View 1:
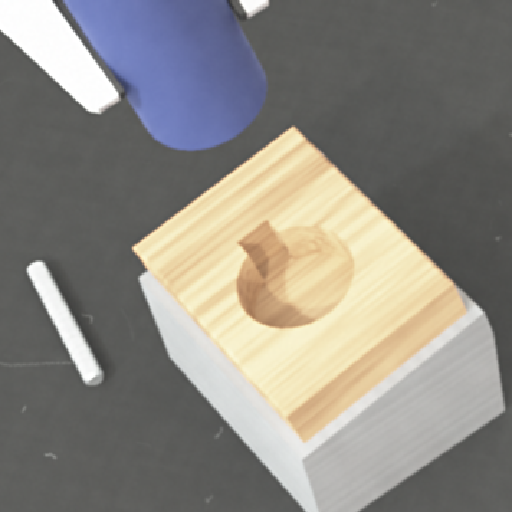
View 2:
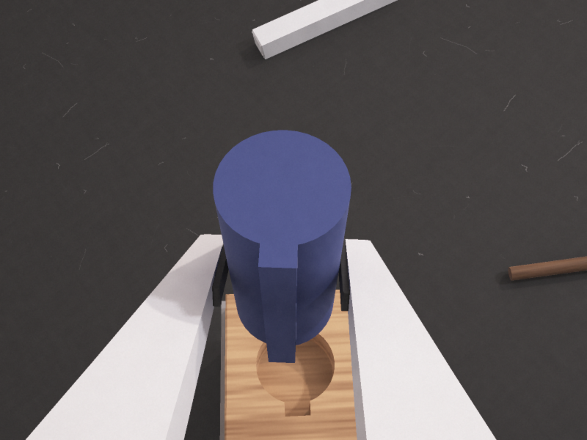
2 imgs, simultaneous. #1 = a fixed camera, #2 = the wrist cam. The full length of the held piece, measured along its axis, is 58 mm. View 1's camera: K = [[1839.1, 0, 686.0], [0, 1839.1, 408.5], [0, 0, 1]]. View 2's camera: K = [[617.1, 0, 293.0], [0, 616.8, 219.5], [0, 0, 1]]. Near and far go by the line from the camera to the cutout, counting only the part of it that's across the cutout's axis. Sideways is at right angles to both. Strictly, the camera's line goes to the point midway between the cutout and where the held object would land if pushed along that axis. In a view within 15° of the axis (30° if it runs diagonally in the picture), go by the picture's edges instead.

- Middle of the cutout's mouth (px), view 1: [295, 276]
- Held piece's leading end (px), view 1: [204, 97]
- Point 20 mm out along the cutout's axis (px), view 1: [267, 229]
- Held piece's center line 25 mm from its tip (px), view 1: [157, 18]
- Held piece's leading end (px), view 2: [284, 299]
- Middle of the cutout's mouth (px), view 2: [295, 363]
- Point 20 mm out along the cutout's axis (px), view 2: [295, 346]
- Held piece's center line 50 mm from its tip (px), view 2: [282, 206]
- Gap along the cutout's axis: 64.8 mm
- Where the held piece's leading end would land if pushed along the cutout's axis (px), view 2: [286, 367]
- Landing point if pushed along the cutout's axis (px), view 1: [303, 264]
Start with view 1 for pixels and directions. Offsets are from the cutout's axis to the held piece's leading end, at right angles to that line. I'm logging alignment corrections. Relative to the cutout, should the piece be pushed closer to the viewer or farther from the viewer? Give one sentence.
It should be pushed closer to the viewer.
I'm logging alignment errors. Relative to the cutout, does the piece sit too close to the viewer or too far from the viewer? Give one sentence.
It sits too far from the viewer.
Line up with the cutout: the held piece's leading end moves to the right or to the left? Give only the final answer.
Left
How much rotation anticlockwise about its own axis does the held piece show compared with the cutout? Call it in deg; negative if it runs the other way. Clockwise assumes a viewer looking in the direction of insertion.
-5
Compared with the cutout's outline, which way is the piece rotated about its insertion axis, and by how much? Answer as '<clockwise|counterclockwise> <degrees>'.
clockwise 5
